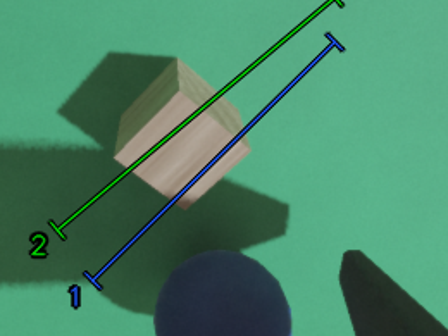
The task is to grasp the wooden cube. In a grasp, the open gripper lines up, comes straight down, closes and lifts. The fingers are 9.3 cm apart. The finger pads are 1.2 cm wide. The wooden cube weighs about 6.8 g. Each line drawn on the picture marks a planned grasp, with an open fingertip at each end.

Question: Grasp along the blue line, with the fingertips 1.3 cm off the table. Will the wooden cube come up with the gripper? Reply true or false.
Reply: true
